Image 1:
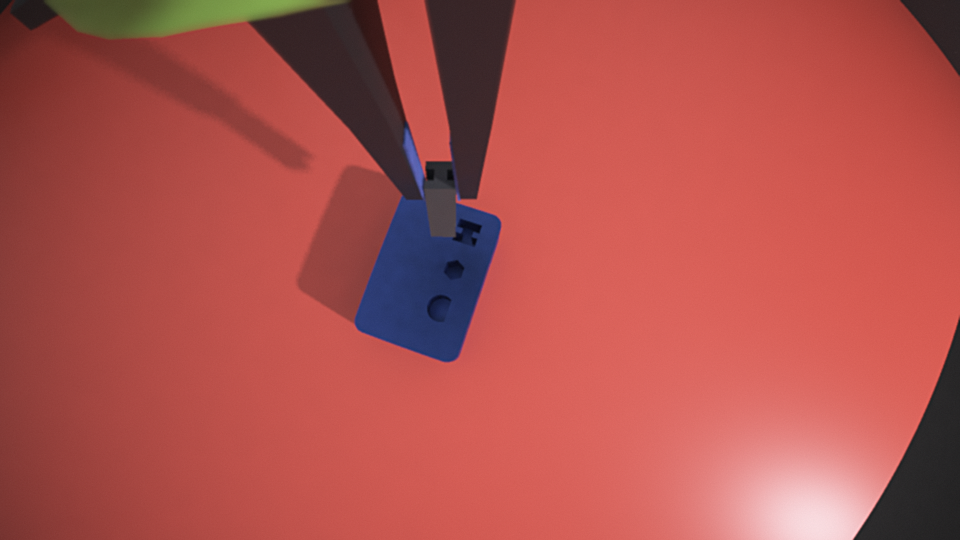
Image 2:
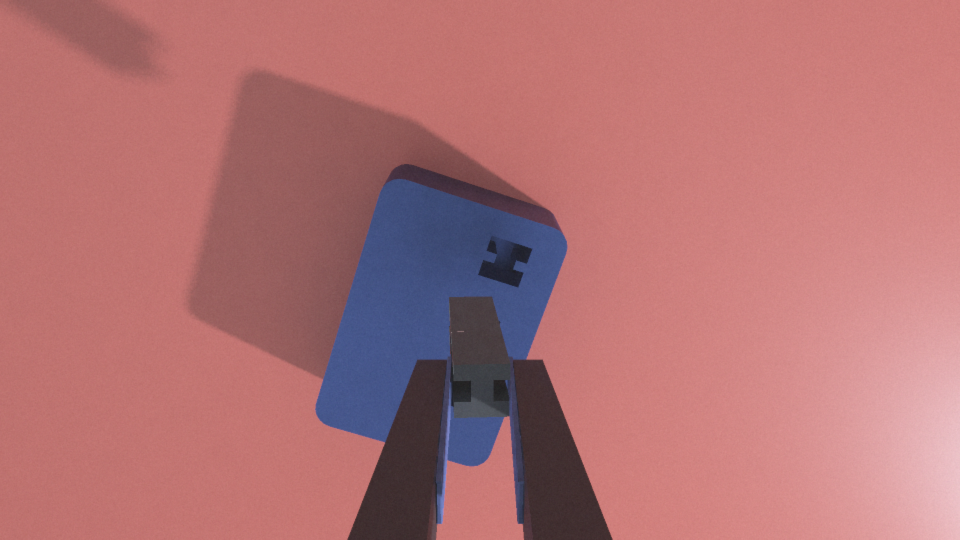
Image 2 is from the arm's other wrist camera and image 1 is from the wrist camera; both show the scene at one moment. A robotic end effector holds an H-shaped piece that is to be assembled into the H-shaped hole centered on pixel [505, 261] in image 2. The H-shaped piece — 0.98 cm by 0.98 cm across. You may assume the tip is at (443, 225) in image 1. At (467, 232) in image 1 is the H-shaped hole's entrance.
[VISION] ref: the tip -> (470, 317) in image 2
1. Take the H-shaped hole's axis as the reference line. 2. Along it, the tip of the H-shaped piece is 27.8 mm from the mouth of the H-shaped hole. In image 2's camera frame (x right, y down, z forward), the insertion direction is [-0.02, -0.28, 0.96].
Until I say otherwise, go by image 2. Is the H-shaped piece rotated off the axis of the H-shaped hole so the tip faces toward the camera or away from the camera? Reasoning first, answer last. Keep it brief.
If it were straight, the H-shaped piece would be seen about 20° from end-on
It's seen about 17° from end-on
Its back end leans 20 - 17 = 3° toward the camera, so its tip points away from the camera
So: away
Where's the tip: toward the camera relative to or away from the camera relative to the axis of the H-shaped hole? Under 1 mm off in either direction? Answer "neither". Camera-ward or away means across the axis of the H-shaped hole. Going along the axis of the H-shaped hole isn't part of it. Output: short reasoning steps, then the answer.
Image 2: tip at (470, 317), H-shaped hole at (505, 261)
Image 1: tip at (443, 225), H-shaped hole at (467, 232)
Let g be the gap along the axis, d the offset away from image 2's camera, and s the offset to the right in image 2
s ≈ -9.5 mm
In image 2 it looks 11.1 mm out along the axis: 0.28 g + 0.96 d + 0.08 s = 11.1
In image 1 it looks 3.4 mm out along the axis: 0.28 g - 0.96 d + 0.04 s = 3.4
Solving: g = 27.9 mm, d = 4.2 mm
So: away
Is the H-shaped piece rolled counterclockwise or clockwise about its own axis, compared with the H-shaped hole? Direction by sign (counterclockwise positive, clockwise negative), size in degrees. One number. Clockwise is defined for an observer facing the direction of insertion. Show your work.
Across its tip, its midline runs from (449, 317) to (492, 316)
Matched to the H-shaped hole, that would run from (450, 311) to (490, 323)
So it's rolled about 19° counterclockwise
So: +19
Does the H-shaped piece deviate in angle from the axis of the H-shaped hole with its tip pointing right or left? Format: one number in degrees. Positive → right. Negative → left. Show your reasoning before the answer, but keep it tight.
Tip at (470, 317)
30 mm back along its center line: (477, 362)
If it were straight, that would be at (471, 371)
The difference has a component of 7.1 px right
At about 5.25 px/mm, that's 7.1 / 5.25 = 1.4 mm
Its back end leans asin(1.4 / 30) = 3° that way, so its tip points left
So: -3
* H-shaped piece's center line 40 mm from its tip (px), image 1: (440, 180)
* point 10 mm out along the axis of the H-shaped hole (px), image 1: (466, 226)
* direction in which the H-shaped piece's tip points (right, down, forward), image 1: [-0.06, 0.26, 0.97]
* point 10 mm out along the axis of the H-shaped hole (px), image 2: (507, 272)
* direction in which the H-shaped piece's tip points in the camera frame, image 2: [-0.06, -0.23, 0.97]
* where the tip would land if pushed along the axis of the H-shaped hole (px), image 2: (470, 280)
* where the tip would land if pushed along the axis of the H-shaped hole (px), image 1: (447, 243)
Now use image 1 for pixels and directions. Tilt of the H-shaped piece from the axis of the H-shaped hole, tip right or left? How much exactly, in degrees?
left, 3°
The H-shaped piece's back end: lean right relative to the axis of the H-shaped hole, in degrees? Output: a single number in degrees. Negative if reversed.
+3
